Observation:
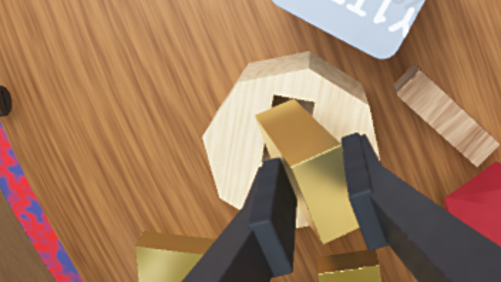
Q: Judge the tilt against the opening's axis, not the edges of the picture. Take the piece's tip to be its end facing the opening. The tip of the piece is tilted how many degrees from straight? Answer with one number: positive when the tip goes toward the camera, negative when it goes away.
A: -2.9°

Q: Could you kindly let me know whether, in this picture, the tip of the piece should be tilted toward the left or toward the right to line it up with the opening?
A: The tip should be tilted toward the right.

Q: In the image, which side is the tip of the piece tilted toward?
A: Left

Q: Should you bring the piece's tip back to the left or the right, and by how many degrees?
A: The right, 17.5°

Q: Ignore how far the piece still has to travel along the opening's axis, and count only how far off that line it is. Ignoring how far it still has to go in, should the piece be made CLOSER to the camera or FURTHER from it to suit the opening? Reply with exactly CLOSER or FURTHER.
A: FURTHER

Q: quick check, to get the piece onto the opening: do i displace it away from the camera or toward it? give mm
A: away from the camera, 1 mm

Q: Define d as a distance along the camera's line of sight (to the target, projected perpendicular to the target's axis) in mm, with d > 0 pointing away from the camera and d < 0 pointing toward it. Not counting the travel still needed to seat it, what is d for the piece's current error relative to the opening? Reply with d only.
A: -1

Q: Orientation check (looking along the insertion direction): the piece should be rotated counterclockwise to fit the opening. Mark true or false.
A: False
